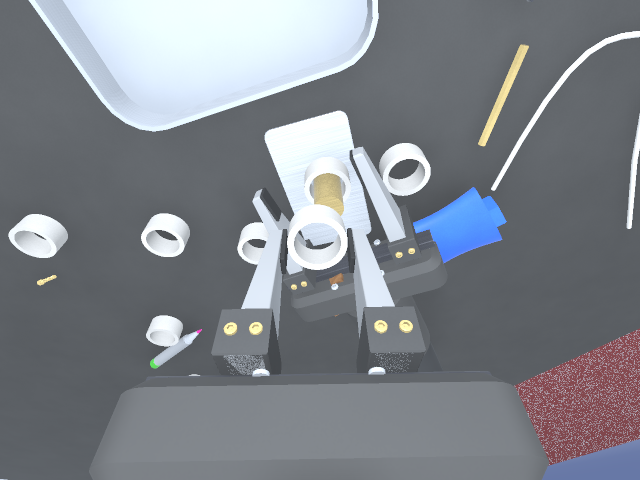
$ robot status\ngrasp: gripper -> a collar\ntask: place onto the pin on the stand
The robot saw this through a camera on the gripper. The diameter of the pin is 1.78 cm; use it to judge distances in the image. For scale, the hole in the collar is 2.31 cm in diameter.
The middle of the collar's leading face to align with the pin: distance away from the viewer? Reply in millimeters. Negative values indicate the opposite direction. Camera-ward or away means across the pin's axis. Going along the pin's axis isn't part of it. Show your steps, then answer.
Leading end at [316, 230], pin at [328, 209]
Gap along the axis ≈ 22.0 mm
Pushed straight on, it lands at [316, 206]
Its miss has a component of 2.8 px toward the viewer
Scale that way ≈ 1.4 px/mm
Offset = 2.8 / 1.4 = 2.0 mm
Answer: +2.0

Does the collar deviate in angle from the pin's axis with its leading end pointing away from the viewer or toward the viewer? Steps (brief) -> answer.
If it were straight, the collar would be seen about 39° from end-on
It's seen about 25° from end-on
Its rear end leans 39 - 25 = 14° toward the viewer, so its leading end points away from the viewer
Answer: Away

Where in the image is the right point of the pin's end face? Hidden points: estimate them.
[344, 208]

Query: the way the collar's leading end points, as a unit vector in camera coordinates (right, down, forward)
[-0.03, -0.45, 0.89]

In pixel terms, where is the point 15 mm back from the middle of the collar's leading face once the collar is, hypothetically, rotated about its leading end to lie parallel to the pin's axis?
[317, 249]
